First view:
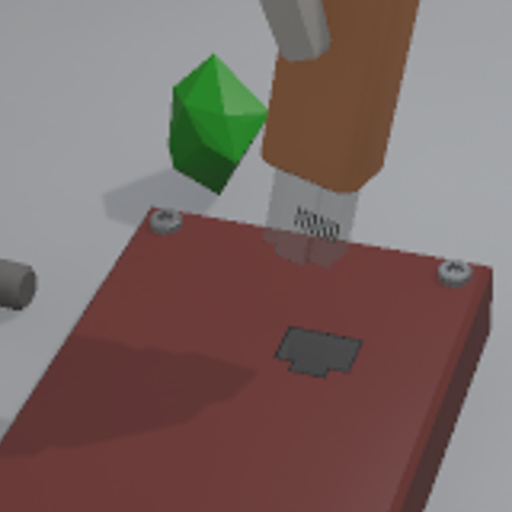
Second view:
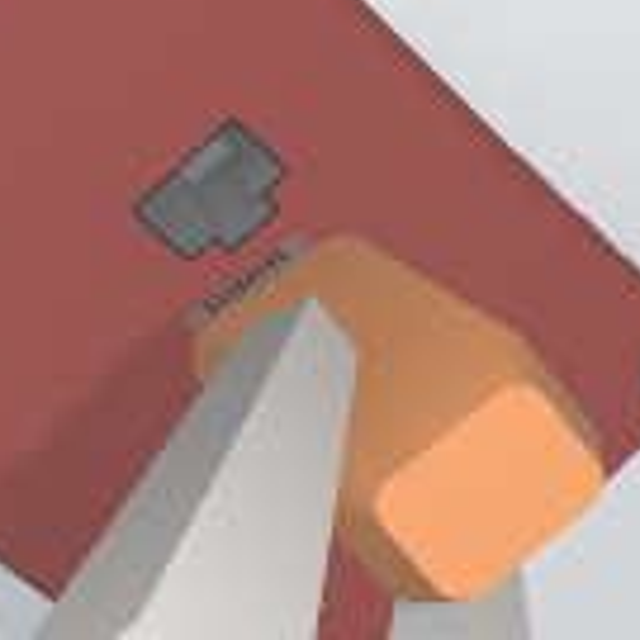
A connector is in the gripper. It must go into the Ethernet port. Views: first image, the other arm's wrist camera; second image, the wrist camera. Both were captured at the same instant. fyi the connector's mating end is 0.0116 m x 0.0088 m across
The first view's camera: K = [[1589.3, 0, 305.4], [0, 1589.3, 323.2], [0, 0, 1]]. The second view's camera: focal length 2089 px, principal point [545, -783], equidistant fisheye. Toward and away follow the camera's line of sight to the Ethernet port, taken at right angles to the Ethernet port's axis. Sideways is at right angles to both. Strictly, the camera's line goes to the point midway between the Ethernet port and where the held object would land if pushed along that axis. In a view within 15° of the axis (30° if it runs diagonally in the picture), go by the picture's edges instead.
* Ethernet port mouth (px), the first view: [318, 349]
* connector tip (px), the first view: [304, 246]
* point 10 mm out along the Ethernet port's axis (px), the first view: [315, 304]
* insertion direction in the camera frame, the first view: [0.05, 0.74, 0.68]
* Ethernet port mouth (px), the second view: [210, 190]
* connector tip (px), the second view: [262, 305]
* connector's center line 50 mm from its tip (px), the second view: [477, 482]
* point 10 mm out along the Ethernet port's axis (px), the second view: [237, 236]
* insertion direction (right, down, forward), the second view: [-0.38, 0.03, 0.93]
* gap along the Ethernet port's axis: 22 mm
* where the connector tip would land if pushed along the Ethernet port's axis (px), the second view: [200, 199]
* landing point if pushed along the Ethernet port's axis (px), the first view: [311, 347]

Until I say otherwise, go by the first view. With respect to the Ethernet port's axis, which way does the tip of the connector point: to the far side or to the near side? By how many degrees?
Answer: near side, 6.5 degrees

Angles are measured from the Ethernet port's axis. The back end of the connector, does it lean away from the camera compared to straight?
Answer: Yes

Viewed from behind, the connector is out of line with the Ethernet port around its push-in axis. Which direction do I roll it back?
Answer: Counterclockwise

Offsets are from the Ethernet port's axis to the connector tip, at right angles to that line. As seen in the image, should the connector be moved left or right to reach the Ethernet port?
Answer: Right

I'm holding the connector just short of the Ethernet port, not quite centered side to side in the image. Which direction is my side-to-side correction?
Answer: Rightward.

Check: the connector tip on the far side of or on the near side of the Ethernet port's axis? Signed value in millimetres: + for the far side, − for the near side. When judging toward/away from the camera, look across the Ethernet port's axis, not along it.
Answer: 0

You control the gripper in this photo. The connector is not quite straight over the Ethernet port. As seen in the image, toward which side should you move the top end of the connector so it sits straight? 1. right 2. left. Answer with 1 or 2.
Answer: 2

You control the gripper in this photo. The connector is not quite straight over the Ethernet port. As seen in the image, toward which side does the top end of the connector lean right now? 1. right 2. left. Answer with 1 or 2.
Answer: 1
